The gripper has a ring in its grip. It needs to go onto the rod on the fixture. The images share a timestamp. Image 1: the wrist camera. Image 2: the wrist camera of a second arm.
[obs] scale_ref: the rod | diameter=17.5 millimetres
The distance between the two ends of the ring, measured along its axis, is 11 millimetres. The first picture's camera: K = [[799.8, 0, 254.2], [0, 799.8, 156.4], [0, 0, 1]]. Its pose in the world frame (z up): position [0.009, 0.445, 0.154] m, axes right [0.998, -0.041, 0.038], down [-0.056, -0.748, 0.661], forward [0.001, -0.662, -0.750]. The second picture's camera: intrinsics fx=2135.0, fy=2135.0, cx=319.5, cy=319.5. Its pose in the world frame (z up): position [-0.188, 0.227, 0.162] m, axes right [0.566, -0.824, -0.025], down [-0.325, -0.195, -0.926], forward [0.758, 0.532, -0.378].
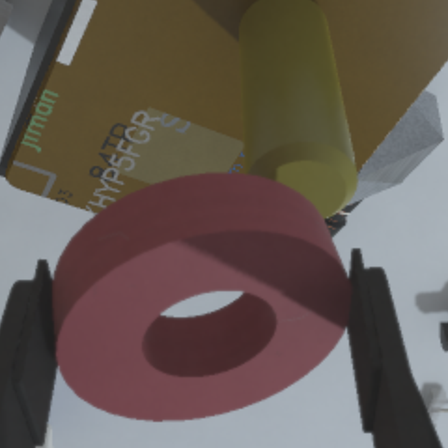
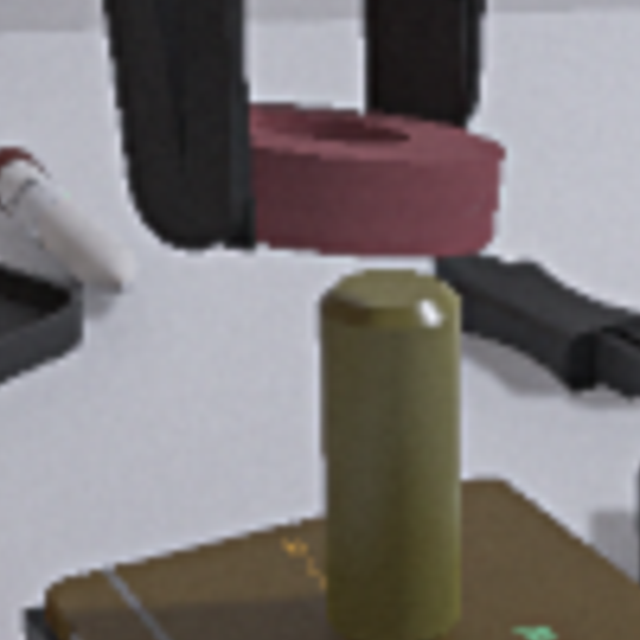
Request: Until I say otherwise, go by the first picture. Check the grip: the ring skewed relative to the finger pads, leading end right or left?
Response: left
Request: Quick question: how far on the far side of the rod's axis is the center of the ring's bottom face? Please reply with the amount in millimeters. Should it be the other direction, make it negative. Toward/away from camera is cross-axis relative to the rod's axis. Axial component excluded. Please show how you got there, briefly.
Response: The first picture: leading end at [195, 276], rod at [302, 193]
The second picture: leading end at [320, 221], rod at [388, 287]
Let g be the gap along the axis, d the offset away from the first picture's camera, and s the offset to the right in the first picture
s ≈ -16.3 mm
In the first picture it looks 9.8 mm out along the axis: 0.7 g + 0.71 d + 0.07 s = 9.8
In the second picture it looks 7.6 mm out along the axis: 0.93 g - 0.2 d + 0.3 s = 7.6
Solving: g = 13.8 mm, d = 1.8 mm
Answer: 1.8
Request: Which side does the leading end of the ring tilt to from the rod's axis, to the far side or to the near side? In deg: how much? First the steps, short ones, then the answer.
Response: If it were straight, the ring would be seen about 50° from end-on
It's seen about 50° from end-on
Its tail end leans 50 - 50 = 0°
Answer: 0°
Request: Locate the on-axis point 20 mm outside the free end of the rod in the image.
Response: [315, 297]
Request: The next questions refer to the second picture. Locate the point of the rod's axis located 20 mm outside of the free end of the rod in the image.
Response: [386, 130]
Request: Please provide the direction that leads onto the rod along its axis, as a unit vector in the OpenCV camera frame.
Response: [0.02, 0.93, 0.38]
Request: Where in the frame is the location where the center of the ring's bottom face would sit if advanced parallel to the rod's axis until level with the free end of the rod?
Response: [323, 333]
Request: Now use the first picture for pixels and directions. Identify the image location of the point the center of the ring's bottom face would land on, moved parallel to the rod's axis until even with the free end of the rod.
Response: [197, 206]
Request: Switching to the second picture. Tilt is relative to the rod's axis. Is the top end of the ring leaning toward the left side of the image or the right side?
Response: Right side
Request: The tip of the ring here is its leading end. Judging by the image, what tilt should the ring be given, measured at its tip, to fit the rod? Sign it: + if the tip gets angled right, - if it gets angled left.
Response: 7°
